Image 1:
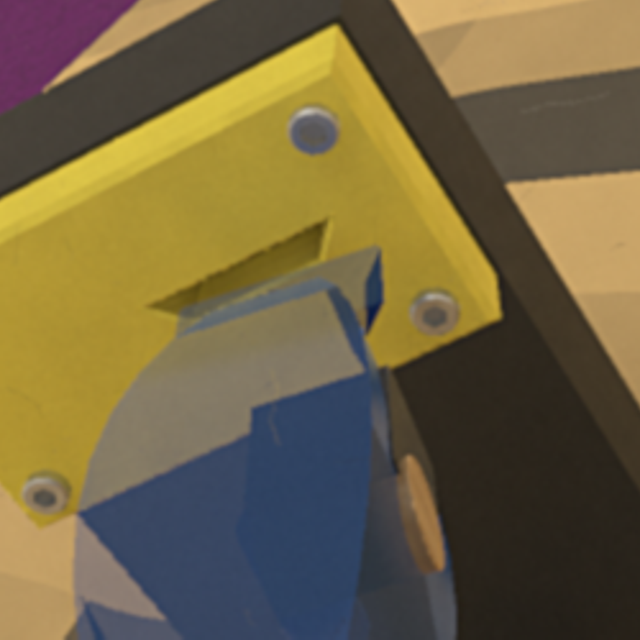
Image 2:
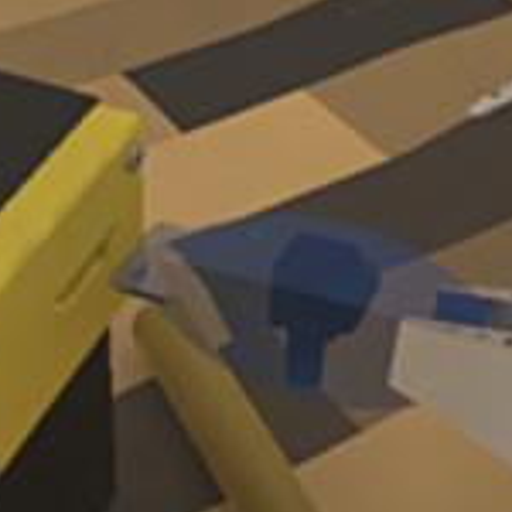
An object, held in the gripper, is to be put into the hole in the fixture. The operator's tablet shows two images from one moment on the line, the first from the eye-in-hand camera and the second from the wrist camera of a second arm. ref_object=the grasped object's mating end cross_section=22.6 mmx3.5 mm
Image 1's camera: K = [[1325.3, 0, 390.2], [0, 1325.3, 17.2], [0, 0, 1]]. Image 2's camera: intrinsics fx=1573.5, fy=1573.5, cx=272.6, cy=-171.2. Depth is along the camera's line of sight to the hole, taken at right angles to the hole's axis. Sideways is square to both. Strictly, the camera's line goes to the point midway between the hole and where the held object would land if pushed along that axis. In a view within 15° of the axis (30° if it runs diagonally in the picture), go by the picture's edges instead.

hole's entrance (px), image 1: (245, 279)
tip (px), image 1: (285, 288)
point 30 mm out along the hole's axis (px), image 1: (211, 471)
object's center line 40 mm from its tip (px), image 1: (270, 575)
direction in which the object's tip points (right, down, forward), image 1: [-0.04, -0.37, 0.93]
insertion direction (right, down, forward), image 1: [0.00, -0.39, 0.92]
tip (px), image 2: (130, 258)
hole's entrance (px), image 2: (88, 268)
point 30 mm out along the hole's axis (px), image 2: (244, 317)
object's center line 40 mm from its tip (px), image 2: (345, 314)
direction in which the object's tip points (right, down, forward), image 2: [-0.94, -0.16, 0.30]
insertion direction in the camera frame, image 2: [-0.92, -0.18, 0.35]
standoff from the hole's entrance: 5 mm
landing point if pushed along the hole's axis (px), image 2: (103, 249)
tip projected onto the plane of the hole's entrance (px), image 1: (289, 259)
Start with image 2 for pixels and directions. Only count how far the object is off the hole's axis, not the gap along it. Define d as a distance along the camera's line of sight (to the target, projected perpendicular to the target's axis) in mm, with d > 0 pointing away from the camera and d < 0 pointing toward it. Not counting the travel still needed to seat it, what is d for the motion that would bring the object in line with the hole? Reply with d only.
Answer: -4
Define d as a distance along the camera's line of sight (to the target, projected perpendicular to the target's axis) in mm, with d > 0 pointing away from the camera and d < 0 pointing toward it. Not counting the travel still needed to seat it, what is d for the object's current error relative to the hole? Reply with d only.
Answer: 4
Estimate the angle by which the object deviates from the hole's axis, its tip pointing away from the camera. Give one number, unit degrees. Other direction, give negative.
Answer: -2
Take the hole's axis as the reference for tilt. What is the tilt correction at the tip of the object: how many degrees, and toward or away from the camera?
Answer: 2° away from the camera
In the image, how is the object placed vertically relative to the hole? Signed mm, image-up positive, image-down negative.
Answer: +4 mm
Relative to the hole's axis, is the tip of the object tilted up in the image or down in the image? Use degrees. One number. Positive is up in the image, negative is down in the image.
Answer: -2
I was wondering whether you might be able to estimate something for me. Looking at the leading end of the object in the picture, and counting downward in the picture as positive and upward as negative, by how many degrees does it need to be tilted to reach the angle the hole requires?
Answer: -2°
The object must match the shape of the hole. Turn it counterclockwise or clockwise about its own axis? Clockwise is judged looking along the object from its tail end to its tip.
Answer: counterclockwise
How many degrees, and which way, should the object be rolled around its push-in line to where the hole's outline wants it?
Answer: 10° counterclockwise.
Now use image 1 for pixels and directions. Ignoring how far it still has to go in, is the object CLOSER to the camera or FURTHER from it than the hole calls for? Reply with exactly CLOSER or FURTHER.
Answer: CLOSER
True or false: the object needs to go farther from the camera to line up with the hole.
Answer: True
